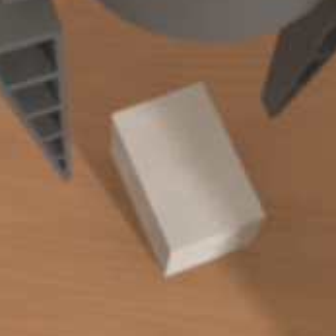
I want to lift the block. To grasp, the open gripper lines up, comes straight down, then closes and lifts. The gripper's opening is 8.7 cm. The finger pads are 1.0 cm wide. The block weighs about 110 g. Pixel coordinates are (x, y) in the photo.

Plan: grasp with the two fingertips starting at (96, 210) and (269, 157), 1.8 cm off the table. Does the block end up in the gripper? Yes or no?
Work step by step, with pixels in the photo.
Way in: clear.
The fingers overlap it by 2.0 cm from their tips.
Width at the pads: 4.5 cm
Once gripped, the pads press on it head-on.
Weight: about 110 g
Center of mass: (182, 182), 0.1 cm horizontally from the middle of where it's gripped
The pads can hold that.
Answer: Yes
